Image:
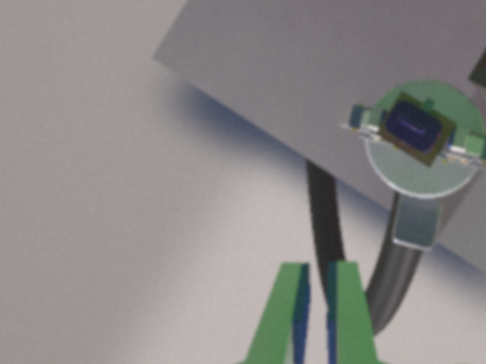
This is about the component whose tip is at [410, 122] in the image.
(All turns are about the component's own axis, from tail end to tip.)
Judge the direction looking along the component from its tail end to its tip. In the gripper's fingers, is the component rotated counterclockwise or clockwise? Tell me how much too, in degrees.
Counterclockwise, 18°
